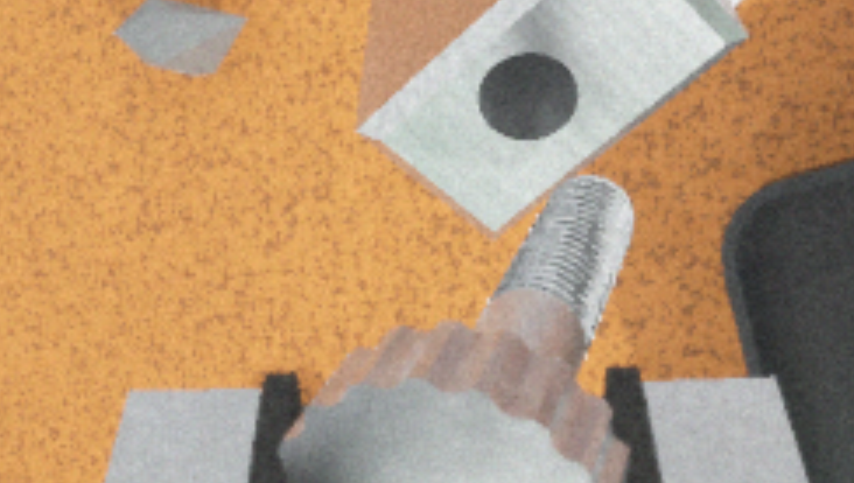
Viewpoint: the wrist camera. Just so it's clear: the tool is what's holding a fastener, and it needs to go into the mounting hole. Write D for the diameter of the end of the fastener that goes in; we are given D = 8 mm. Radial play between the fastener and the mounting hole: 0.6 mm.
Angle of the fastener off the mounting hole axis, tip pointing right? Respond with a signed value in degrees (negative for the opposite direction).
15
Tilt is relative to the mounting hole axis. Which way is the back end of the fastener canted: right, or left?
It's canted left.
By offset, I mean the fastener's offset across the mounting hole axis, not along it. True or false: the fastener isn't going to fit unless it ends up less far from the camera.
True
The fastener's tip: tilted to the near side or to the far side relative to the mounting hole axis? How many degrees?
far side, 15°
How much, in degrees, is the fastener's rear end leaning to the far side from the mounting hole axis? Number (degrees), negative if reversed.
-15
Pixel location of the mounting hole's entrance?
[528, 97]
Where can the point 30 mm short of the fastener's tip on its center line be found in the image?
[506, 392]
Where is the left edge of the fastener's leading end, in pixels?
[548, 218]
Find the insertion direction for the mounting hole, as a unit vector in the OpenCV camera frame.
[-0.04, -0.61, 0.79]
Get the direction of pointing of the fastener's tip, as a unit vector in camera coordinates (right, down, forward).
[0.26, -0.41, 0.87]
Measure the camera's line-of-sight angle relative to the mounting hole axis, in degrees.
30°
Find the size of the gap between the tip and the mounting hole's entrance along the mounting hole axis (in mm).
11.1 mm
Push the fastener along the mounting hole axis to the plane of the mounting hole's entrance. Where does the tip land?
[578, 147]
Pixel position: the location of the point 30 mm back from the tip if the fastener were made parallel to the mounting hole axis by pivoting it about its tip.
[639, 475]
